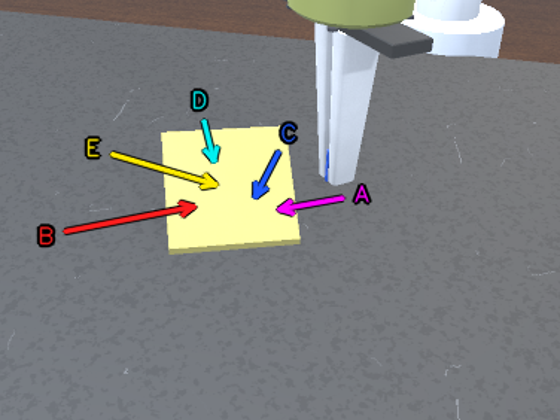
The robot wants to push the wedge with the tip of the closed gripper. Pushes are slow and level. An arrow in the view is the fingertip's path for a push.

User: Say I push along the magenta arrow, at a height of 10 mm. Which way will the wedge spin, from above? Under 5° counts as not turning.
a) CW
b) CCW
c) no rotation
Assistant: a
